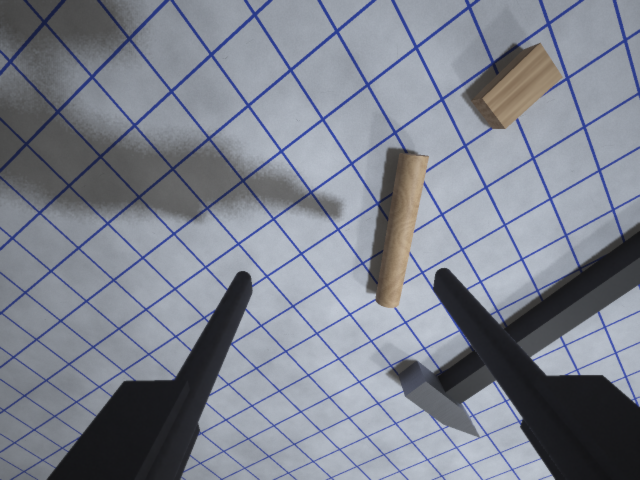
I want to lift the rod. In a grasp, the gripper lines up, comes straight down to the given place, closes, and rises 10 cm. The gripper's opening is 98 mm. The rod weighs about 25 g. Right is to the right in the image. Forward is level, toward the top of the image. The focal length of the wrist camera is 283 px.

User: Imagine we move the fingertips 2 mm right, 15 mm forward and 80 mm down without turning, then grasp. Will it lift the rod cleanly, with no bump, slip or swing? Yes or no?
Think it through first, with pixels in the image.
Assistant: Open fingertips: (275, 215) and (400, 212)
Their height above the table: 9 mm
Way in: a finger hits the rod at (408, 207).
Answer: No

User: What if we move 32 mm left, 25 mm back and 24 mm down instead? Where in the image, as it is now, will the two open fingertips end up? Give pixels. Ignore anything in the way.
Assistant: (215, 298) and (365, 296)

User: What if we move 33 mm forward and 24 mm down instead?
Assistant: (256, 212) and (426, 209)

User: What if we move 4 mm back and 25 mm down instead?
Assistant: (261, 269) and (417, 266)

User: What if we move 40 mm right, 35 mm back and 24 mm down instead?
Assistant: (324, 311) and (472, 309)
